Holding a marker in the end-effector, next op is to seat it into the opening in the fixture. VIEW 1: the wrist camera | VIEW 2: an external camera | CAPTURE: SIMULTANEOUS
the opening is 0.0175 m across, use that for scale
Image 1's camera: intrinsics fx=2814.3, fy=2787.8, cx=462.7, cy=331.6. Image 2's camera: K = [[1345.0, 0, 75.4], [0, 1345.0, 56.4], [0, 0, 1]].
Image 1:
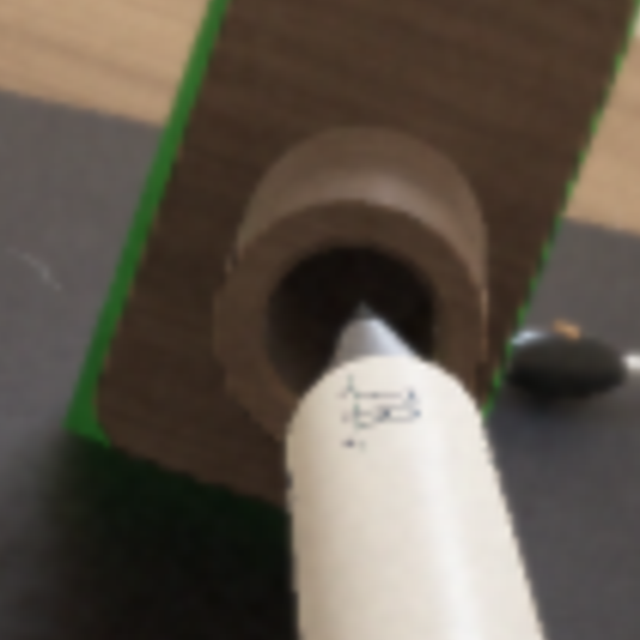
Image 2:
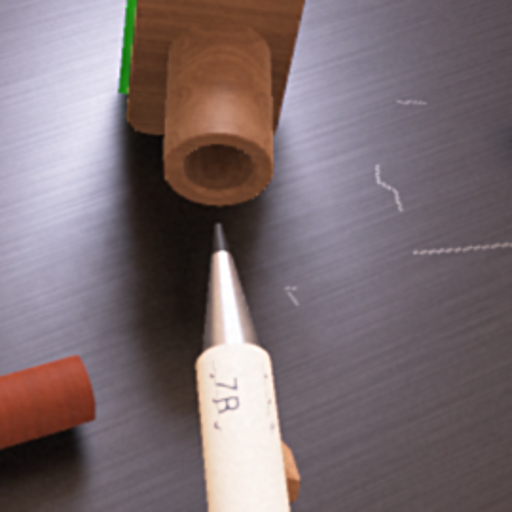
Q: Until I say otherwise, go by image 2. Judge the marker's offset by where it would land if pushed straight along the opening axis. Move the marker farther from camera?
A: Yes

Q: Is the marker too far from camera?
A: No

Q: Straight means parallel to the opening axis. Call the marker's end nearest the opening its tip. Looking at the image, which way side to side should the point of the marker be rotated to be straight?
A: Right

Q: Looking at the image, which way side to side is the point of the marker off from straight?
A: Left

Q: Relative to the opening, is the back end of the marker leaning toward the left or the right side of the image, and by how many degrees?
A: Toward the right side, 5 degrees
